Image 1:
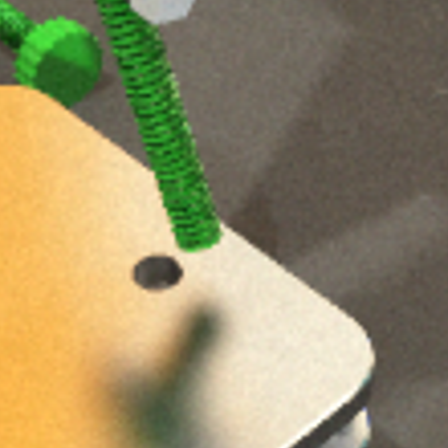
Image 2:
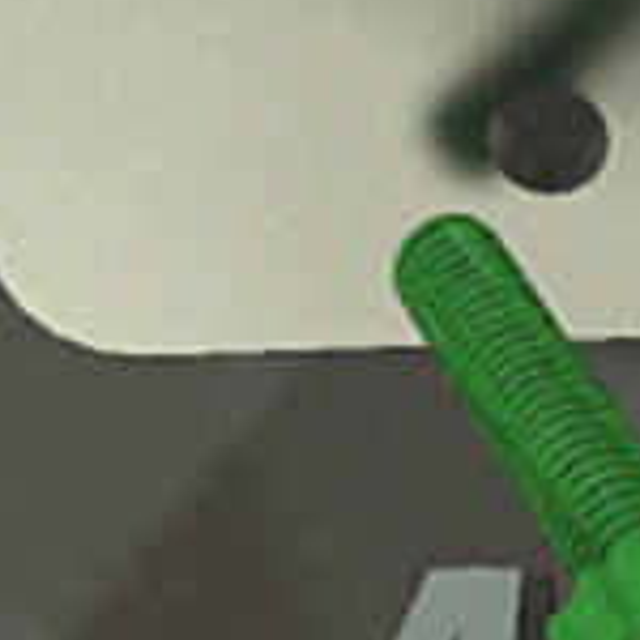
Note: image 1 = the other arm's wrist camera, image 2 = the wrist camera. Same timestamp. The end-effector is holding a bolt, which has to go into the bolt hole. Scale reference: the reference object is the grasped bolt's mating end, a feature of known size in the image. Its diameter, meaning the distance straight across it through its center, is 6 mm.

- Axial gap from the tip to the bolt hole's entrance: 7.2 mm
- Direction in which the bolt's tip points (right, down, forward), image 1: [0.18, 0.78, 0.59]

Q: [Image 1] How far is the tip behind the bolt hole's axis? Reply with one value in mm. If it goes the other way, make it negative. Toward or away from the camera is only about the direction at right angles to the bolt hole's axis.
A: -2.0

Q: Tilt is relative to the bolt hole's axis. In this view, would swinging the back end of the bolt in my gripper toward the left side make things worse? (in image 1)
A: Yes
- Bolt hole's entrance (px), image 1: (157, 272)
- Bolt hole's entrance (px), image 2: (548, 140)
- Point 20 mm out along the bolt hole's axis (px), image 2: (526, 327)

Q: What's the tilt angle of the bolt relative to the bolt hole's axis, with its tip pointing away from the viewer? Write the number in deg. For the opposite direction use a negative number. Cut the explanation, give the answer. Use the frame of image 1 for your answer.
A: -18
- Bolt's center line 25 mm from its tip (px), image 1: (138, 48)
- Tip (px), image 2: (445, 262)
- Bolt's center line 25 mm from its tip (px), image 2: (610, 515)
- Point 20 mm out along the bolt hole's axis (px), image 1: (144, 153)

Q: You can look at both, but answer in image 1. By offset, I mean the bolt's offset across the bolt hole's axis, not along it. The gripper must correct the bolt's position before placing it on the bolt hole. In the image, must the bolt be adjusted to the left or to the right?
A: To the left

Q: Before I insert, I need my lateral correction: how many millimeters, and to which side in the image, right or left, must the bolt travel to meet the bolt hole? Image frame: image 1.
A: 5.6 mm, left
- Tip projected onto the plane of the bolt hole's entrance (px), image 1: (203, 281)
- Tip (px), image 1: (200, 240)
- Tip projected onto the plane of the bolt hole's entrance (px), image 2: (456, 198)
